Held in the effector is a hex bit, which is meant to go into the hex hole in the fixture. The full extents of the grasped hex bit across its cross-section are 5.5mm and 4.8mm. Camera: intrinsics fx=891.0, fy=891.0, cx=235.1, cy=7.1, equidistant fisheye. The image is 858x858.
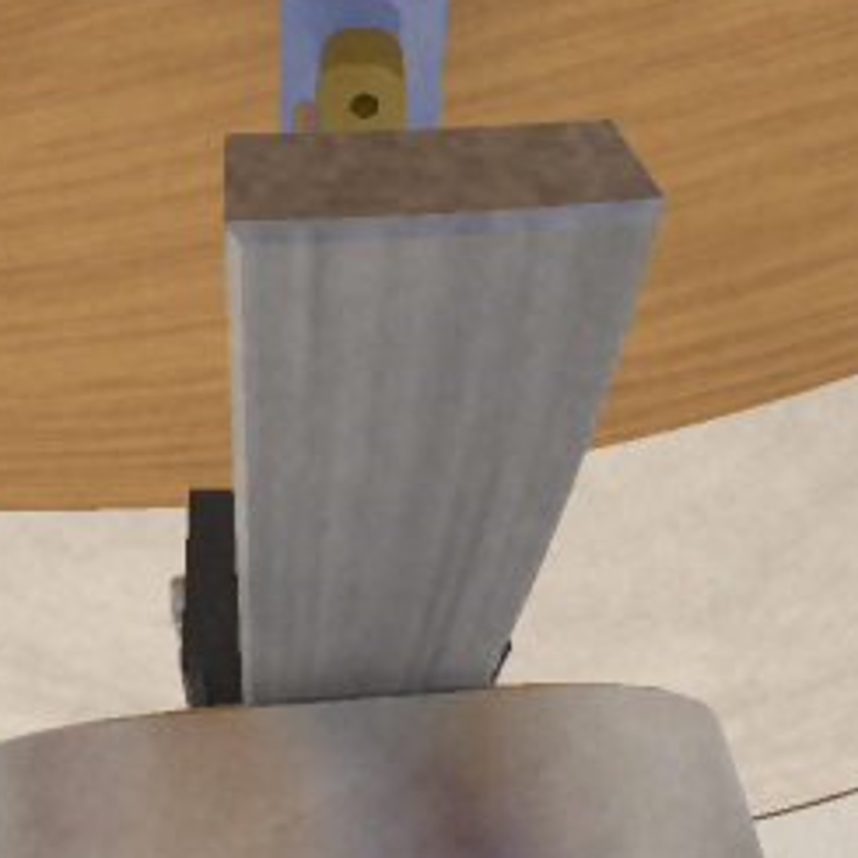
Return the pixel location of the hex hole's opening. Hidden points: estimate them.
(364, 106)
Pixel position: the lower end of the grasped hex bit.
(306, 111)
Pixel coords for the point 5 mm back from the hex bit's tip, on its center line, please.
(305, 124)
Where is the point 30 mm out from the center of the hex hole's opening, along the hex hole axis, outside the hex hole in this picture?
(363, 194)
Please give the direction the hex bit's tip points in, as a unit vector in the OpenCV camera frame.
[0.09, -0.36, 0.93]
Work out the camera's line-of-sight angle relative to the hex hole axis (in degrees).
29°
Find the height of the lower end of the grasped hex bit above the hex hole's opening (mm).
9.5 mm
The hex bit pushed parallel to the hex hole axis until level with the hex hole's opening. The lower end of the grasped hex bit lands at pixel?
(309, 87)
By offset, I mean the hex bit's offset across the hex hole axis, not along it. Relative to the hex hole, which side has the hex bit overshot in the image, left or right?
Left
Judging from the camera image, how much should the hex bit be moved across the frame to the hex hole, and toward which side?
10.8 mm toward the right
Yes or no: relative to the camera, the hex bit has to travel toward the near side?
No
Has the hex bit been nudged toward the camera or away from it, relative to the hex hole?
Toward it
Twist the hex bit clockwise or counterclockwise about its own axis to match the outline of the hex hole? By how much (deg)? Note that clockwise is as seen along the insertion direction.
Can't tell exactly from this view: probably between 34° clockwise and 1° clockwise. A closer look or another angle would help.
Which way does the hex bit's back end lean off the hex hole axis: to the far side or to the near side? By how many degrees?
Unclear from this view: probably between 25° to the near side and 5° to the far side. A closer look or another angle would help.
